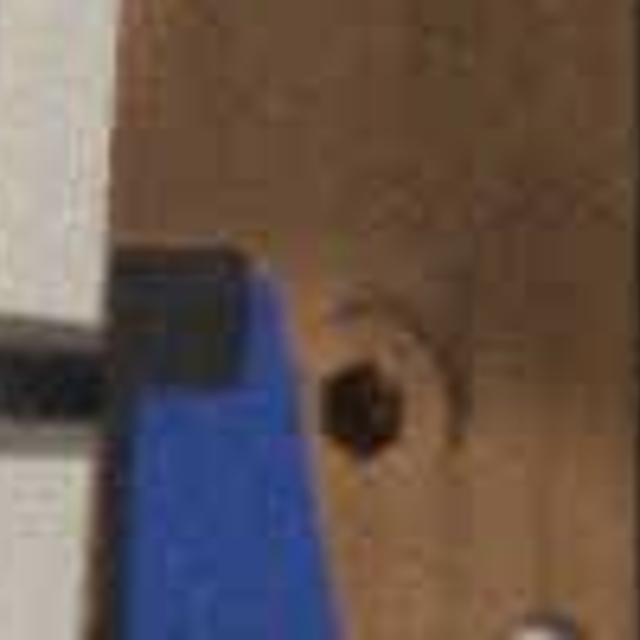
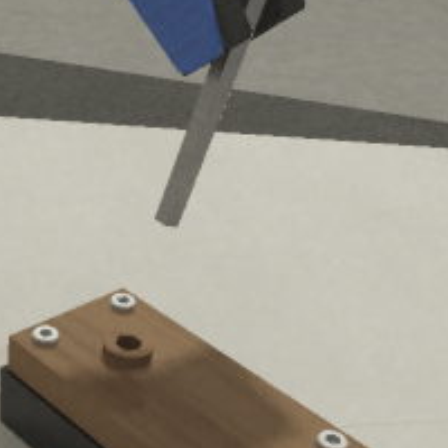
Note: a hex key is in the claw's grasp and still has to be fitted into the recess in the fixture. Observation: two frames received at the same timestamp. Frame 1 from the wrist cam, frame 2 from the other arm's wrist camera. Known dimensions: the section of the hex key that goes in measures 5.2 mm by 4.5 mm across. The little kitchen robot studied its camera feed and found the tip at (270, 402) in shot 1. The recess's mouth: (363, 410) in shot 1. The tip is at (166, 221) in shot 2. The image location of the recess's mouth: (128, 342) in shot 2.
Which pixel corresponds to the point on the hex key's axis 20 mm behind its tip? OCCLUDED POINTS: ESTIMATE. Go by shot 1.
(138, 393)
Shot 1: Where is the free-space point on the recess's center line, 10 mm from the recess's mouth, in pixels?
(346, 426)
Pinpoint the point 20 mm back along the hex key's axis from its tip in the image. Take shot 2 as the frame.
(207, 112)
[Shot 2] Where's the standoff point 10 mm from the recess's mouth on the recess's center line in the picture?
(135, 300)
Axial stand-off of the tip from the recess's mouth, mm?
27.4 mm
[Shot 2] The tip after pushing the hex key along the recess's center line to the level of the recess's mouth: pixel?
(144, 344)
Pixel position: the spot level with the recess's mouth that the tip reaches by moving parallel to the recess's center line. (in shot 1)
(329, 361)
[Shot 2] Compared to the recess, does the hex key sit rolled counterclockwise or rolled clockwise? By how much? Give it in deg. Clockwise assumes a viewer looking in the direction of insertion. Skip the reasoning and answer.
3° counterclockwise
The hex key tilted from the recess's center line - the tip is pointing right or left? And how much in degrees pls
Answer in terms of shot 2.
10° left
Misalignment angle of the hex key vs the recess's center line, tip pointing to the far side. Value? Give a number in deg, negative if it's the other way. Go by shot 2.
-4
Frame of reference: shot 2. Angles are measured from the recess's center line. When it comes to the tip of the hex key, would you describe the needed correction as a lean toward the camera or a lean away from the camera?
Away
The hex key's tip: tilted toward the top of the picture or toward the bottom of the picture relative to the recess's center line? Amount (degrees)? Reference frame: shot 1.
5° down
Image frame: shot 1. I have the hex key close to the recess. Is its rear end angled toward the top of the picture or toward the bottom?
Top
